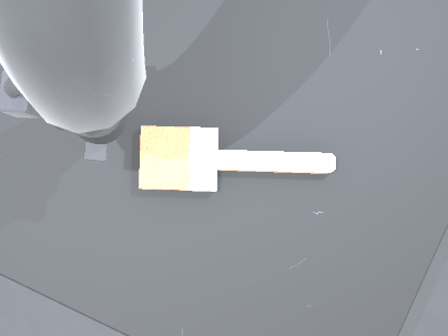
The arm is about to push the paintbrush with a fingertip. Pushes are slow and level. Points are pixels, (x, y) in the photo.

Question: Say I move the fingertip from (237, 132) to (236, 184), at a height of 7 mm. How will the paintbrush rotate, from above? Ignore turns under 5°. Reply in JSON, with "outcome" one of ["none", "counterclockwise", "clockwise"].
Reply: {"outcome": "clockwise"}
